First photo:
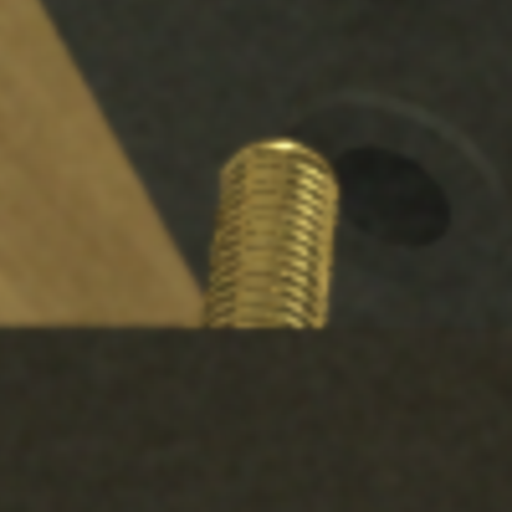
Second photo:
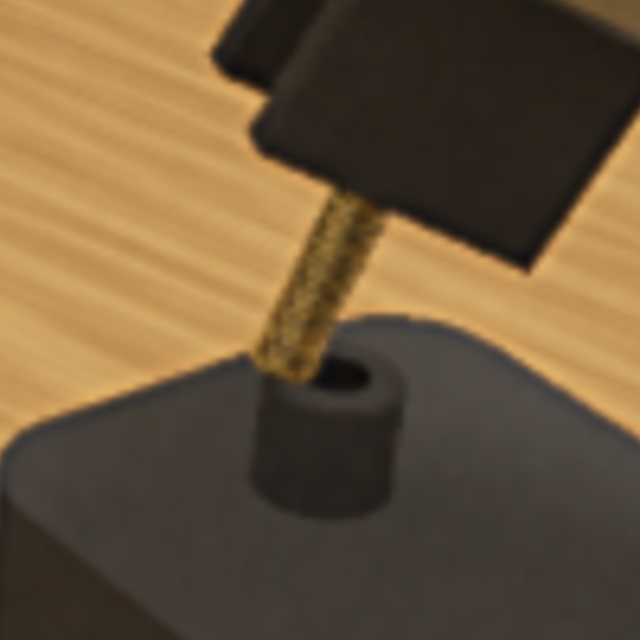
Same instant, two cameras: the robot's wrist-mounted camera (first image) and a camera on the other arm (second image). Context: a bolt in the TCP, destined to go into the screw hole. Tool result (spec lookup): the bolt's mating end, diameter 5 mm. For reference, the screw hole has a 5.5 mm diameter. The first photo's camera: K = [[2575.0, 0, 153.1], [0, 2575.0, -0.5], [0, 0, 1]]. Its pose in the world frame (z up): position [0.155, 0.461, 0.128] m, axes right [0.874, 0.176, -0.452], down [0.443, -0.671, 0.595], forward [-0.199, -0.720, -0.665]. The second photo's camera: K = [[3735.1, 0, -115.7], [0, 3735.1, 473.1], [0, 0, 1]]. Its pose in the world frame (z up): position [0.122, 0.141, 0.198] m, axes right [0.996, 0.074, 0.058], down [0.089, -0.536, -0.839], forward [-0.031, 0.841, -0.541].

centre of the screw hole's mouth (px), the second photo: (335, 374)
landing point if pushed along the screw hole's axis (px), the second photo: (276, 377)
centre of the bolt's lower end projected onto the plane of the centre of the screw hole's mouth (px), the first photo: (289, 167)
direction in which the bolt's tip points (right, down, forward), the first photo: [0.12, -0.61, 0.78]

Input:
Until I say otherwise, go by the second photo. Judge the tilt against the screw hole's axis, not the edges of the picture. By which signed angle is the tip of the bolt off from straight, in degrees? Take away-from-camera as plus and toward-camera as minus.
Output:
-9.5°
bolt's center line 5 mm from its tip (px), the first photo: (270, 263)
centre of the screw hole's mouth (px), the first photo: (389, 197)

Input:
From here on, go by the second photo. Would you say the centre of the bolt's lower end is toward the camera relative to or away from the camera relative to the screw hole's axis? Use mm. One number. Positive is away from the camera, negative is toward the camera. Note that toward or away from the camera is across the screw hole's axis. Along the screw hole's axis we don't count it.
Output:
-1.6
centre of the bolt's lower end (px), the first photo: (280, 181)

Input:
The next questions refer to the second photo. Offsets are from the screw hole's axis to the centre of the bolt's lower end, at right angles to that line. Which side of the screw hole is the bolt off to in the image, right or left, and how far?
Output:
Left, 4.3 mm

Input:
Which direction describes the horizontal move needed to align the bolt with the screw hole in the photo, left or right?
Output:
Right
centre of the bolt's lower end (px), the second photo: (277, 366)
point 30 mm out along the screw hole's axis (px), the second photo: (388, 5)
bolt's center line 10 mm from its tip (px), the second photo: (336, 250)

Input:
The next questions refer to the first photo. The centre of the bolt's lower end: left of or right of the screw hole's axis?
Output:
left

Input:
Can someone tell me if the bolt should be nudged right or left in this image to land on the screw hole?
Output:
It should be nudged right.
